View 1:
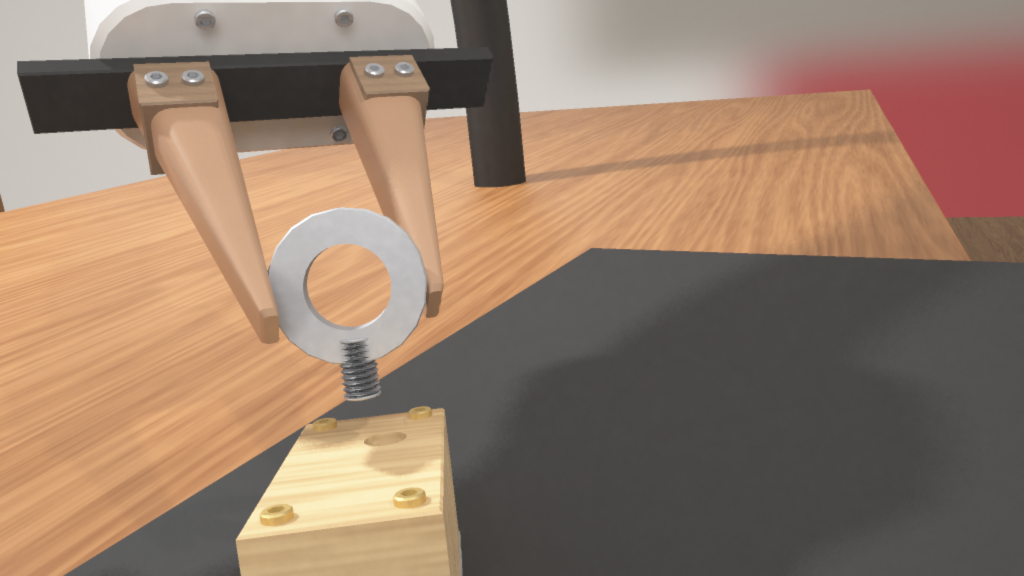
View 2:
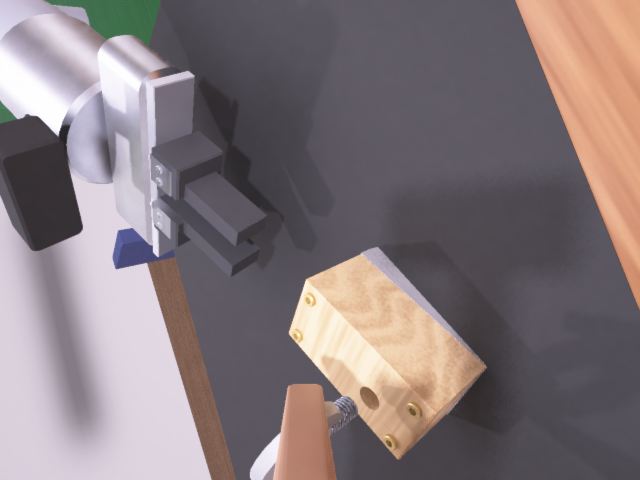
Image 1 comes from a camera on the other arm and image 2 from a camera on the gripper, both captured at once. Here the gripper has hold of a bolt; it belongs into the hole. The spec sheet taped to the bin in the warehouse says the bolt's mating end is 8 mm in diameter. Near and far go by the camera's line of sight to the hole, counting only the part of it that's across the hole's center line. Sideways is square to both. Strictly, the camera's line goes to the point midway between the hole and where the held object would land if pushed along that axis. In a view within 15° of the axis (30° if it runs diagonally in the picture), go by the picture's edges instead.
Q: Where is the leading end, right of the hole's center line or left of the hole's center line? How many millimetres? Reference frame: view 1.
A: Left, 3.5 mm

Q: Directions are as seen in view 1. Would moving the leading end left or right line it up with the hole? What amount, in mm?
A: Right, 3.5 mm

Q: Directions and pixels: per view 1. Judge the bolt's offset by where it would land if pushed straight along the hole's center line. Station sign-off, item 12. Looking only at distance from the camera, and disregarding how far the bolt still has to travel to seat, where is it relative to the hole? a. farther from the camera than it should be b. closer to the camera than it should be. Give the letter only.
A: b

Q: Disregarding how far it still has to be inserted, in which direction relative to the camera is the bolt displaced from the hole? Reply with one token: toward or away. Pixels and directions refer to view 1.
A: toward

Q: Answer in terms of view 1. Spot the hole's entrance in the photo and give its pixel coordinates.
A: [385, 438]

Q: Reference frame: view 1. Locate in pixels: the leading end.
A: [362, 396]

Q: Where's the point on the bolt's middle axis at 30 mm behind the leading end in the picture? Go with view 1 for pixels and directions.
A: [344, 254]

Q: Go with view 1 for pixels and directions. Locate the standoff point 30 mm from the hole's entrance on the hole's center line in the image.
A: [368, 300]

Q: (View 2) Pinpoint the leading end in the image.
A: [350, 405]

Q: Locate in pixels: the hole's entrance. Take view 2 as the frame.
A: [369, 398]

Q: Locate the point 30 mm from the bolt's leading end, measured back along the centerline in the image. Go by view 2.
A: [281, 457]

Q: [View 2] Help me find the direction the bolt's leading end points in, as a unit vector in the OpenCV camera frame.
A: [0.73, -0.29, 0.62]

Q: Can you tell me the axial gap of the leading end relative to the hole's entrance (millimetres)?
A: 10.2 mm

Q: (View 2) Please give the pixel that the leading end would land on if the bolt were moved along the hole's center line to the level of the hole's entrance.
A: [369, 390]

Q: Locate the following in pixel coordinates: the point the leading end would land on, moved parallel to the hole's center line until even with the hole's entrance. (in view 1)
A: [368, 442]

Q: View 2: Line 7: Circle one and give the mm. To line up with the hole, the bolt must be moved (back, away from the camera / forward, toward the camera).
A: Back, away from the camera, 3.0 mm

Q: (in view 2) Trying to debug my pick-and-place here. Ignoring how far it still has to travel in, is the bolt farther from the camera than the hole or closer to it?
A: Closer
